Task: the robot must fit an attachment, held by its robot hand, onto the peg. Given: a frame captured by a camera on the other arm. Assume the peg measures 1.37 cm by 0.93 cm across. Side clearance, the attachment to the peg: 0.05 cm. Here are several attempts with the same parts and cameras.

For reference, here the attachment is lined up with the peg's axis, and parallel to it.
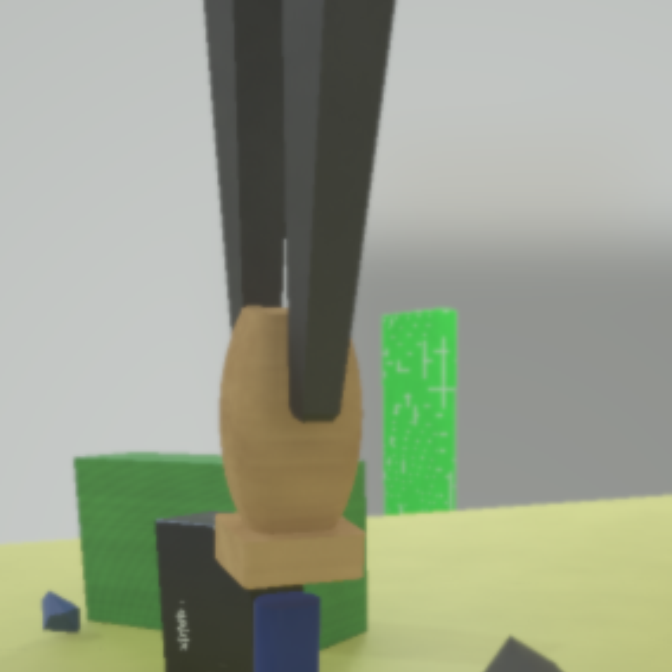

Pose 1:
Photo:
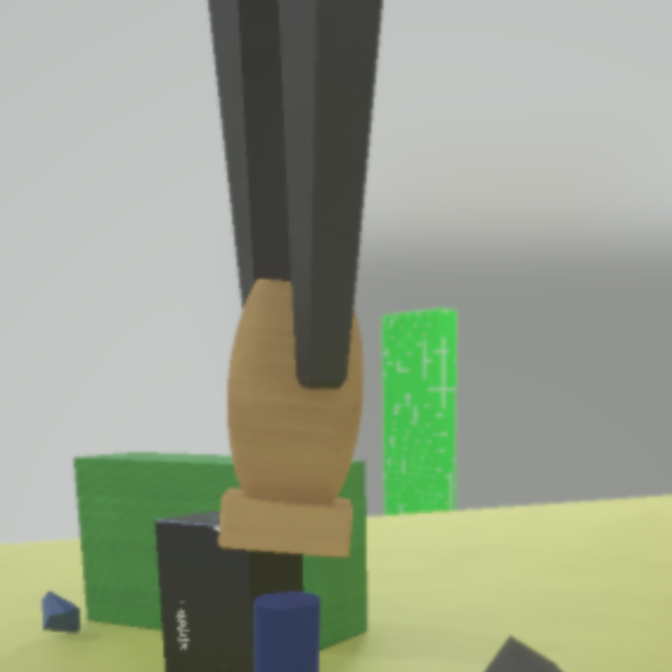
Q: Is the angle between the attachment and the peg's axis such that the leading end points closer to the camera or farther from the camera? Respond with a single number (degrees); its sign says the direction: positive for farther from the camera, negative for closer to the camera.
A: -8.1
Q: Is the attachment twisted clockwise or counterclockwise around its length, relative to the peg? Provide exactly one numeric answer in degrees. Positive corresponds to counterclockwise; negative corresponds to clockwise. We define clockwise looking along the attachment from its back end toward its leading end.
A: -21.4
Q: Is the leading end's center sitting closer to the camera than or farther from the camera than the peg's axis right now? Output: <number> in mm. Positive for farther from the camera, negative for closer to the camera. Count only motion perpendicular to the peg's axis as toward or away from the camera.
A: 1.4

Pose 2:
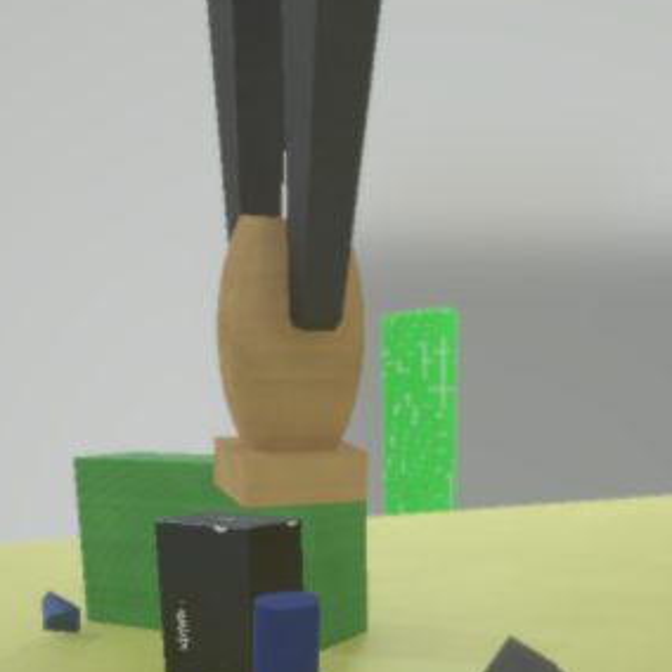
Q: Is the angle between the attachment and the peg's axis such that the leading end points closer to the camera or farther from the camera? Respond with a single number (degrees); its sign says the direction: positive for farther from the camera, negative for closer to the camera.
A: -0.2
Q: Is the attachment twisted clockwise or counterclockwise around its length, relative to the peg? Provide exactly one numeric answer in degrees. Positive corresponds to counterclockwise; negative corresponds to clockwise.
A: 0.0
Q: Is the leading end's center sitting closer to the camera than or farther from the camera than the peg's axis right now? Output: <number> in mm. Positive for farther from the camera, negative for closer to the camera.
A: -0.2

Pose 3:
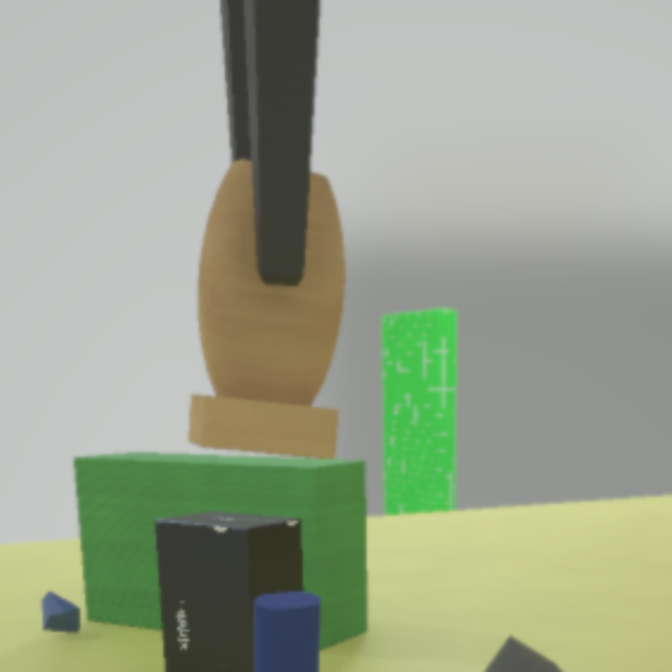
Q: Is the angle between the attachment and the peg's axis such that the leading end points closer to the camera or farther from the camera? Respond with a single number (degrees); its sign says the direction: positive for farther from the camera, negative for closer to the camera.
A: -9.4
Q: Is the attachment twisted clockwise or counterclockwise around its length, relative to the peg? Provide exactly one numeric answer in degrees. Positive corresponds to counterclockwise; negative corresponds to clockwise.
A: -8.1
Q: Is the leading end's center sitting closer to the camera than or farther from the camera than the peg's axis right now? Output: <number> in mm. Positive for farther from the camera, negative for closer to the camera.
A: -1.3

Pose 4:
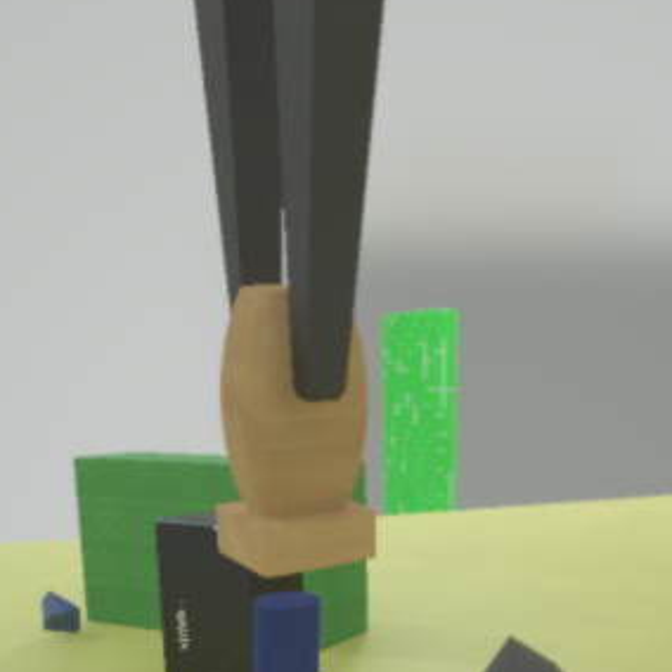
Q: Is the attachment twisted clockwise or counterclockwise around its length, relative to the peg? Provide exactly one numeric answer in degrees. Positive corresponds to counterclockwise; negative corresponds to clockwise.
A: 9.7
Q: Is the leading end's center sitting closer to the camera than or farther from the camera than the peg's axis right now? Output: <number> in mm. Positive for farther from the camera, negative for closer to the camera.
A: -4.3

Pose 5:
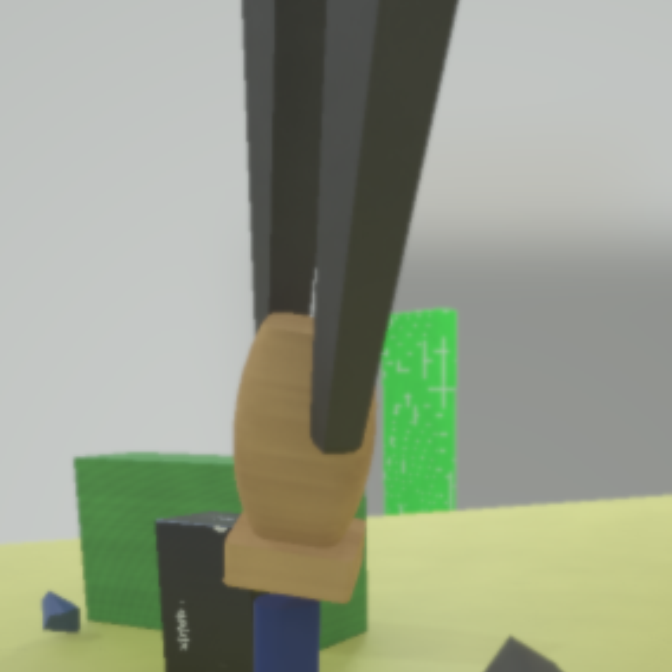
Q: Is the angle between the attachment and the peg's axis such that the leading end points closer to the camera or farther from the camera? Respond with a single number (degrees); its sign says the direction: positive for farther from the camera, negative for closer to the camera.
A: 8.8
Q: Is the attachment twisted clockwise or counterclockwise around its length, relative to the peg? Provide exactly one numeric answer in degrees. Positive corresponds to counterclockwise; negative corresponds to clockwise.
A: -30.7
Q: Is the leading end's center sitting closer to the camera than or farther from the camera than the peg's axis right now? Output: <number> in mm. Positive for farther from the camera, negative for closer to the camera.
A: 1.0

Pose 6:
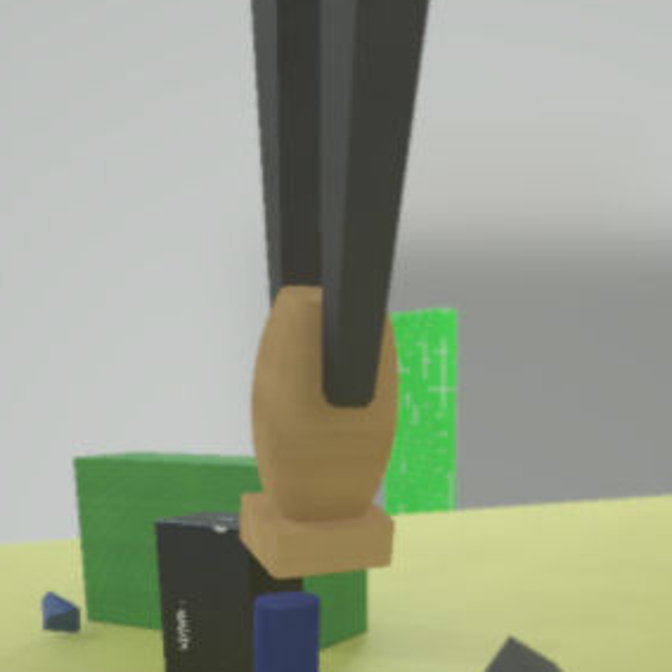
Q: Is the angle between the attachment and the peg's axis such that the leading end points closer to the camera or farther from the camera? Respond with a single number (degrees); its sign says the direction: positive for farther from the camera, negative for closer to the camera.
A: 6.6
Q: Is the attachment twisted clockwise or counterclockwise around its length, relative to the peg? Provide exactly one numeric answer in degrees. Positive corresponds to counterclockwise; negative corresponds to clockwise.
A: 2.3
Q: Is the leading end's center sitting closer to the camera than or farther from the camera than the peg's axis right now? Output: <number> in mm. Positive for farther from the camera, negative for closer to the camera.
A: -1.9

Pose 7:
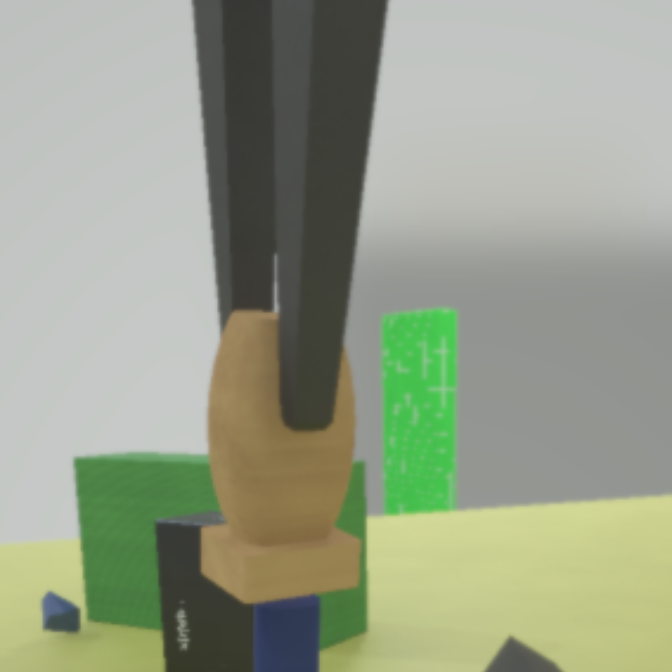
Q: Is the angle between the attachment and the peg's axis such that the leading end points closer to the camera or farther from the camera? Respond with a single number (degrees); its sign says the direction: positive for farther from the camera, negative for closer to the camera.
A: 0.0
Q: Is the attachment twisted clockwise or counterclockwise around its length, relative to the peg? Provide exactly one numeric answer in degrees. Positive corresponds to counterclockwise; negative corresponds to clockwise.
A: 8.7
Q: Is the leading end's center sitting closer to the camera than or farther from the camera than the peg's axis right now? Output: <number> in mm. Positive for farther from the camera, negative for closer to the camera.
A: -6.3
